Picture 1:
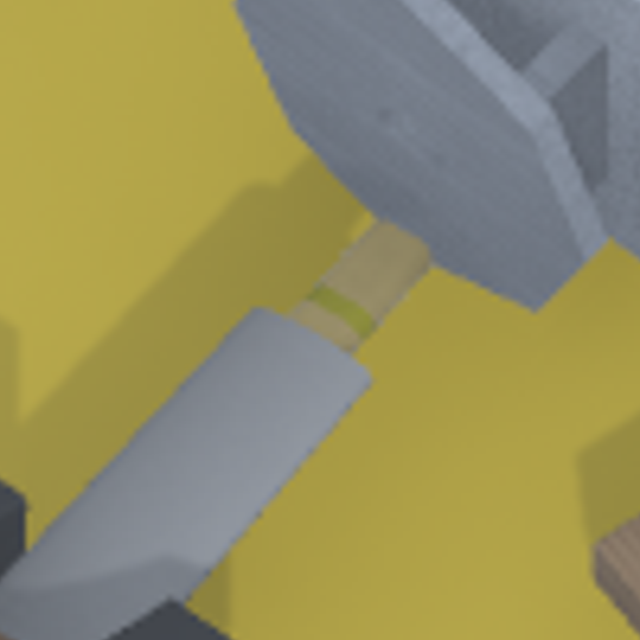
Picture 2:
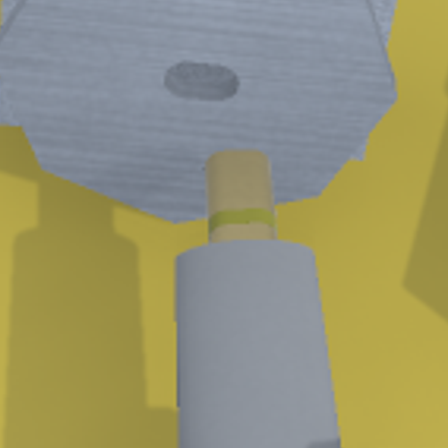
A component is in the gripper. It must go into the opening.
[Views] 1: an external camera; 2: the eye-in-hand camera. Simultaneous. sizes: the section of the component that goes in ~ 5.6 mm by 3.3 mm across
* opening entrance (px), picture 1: [413, 137]
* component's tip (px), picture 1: [404, 241]
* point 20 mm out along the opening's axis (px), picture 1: [225, 315]
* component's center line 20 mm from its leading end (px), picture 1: [232, 434]
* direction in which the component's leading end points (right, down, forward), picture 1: [0.57, -0.70, 0.43]
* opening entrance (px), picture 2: [201, 81]
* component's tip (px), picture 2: [237, 163]
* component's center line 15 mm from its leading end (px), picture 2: [247, 296]
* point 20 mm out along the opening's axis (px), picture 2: [192, 251]
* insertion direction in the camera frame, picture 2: [0.01, -0.63, 0.78]
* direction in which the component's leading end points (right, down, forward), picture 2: [-0.07, -0.64, 0.76]
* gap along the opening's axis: 5.2 mm
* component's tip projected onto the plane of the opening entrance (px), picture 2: [238, 121]
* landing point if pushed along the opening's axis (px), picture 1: [452, 195]
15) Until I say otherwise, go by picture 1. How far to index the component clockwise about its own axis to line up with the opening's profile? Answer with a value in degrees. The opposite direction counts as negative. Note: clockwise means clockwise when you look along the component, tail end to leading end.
7
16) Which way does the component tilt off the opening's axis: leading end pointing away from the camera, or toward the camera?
away
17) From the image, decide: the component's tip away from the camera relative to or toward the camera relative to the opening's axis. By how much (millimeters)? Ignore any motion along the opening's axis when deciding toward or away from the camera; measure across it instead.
2.2 mm away
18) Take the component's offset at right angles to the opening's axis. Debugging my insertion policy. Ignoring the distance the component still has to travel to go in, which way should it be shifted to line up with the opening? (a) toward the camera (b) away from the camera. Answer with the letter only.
a
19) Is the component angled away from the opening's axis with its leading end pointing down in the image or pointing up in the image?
up
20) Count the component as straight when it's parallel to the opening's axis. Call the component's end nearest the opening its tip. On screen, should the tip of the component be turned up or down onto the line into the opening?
down
